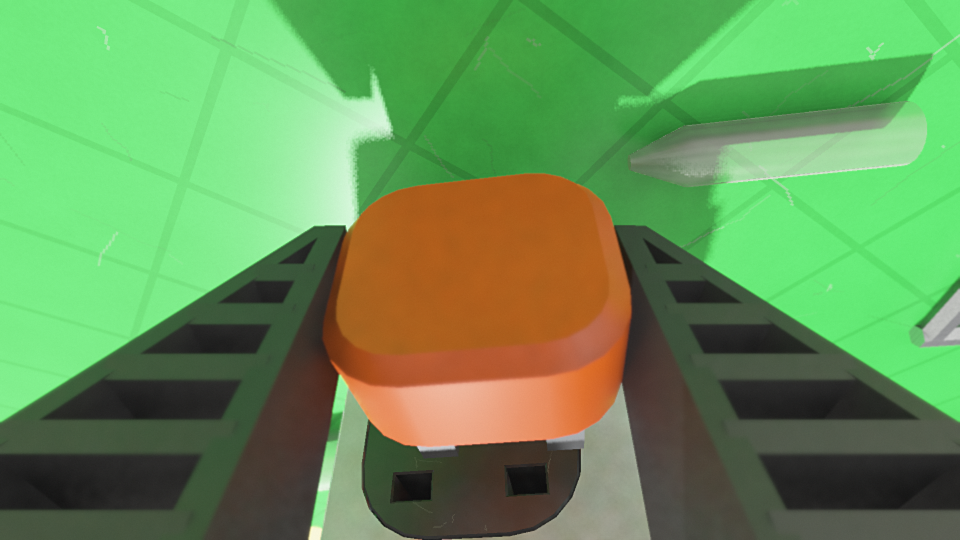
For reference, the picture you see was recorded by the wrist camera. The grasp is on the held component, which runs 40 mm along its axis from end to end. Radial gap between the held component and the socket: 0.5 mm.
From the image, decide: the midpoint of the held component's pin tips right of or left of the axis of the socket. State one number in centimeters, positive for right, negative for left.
0.82
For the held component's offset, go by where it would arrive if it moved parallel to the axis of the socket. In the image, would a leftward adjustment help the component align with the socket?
Yes
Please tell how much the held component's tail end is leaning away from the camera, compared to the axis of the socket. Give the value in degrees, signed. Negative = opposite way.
0
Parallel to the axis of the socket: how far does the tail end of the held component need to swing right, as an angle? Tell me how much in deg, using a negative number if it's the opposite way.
0
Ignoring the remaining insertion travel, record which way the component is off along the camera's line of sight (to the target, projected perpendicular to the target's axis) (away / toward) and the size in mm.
Away, 1.0 mm
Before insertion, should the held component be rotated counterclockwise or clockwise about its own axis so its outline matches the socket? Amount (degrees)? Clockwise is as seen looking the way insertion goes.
0 deg
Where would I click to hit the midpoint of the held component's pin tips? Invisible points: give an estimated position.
[500, 395]
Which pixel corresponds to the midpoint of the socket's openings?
[469, 435]
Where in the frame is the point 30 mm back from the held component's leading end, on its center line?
[479, 298]
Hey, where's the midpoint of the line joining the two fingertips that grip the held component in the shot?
[479, 253]
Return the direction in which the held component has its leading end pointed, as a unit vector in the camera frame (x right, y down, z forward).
[0.13, 0.66, 0.74]
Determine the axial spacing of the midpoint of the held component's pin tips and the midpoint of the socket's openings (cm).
0.96 cm
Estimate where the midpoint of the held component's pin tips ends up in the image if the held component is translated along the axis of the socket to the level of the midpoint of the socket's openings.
[506, 418]
